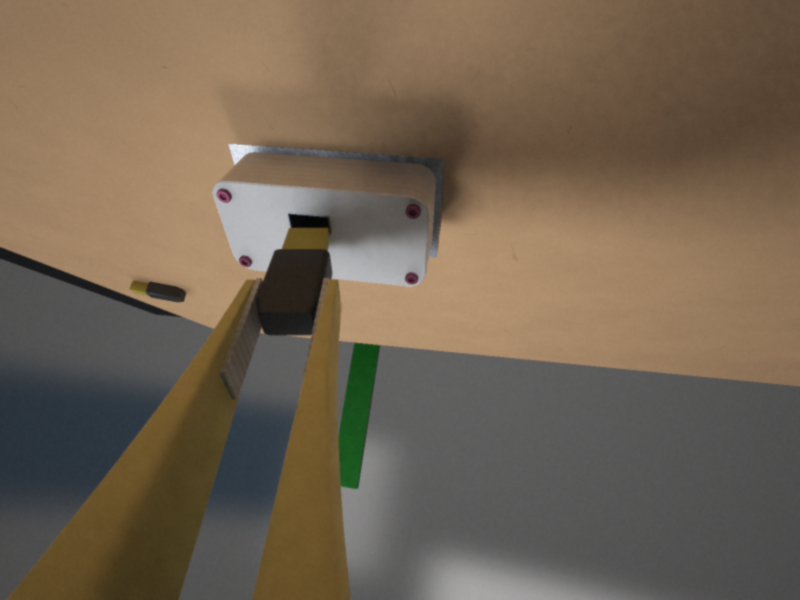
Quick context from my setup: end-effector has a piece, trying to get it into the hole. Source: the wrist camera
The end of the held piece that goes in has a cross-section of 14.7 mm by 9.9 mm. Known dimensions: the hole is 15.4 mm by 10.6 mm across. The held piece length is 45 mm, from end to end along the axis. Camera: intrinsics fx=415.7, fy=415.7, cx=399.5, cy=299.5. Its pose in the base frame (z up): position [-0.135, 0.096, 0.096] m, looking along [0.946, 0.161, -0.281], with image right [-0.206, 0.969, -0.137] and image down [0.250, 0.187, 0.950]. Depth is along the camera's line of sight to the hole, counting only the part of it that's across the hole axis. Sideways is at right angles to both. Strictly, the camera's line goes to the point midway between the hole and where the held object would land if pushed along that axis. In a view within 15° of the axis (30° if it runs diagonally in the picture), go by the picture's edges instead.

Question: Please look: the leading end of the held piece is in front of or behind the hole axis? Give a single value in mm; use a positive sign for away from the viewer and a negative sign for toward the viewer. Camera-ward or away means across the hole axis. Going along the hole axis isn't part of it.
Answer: 3.6
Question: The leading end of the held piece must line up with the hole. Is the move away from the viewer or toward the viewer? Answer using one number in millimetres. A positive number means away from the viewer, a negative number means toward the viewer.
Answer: -3.6
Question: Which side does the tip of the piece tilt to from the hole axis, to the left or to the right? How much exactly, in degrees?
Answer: 7° left
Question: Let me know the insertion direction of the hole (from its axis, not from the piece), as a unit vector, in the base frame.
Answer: [0.48, 0.14, -0.87]
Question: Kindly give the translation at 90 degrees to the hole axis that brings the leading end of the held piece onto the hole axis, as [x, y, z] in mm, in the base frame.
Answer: [-3.6, -1.1, -2.1]
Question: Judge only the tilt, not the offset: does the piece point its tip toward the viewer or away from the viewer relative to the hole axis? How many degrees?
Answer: 5° away
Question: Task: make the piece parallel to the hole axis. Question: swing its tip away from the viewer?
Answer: No
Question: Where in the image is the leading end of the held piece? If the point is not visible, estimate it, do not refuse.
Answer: x=310, y=238
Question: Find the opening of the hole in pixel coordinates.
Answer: x=309, y=227
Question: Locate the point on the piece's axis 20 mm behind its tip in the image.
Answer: x=301, y=271
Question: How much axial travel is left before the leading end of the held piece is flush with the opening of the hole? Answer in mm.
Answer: 1.3 mm
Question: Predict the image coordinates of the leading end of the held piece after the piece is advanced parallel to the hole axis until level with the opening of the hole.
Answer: x=311, y=236
